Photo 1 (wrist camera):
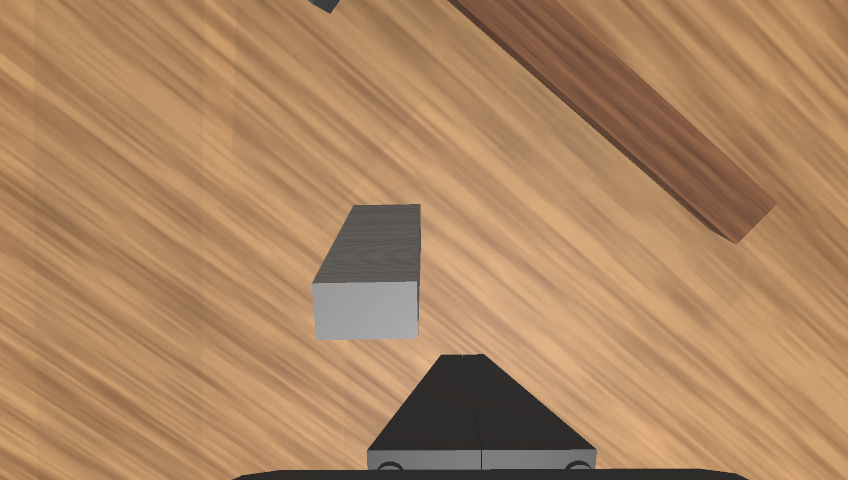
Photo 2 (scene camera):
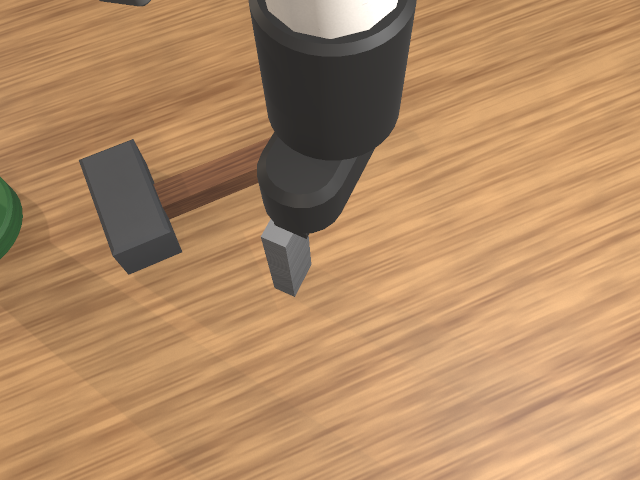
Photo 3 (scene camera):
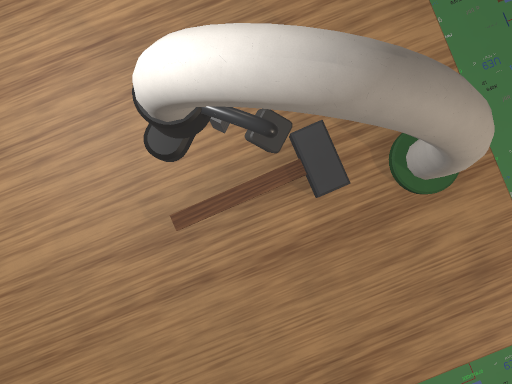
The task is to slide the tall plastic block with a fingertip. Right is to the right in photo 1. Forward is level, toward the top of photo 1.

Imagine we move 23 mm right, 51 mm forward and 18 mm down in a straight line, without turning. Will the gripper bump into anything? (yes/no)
no
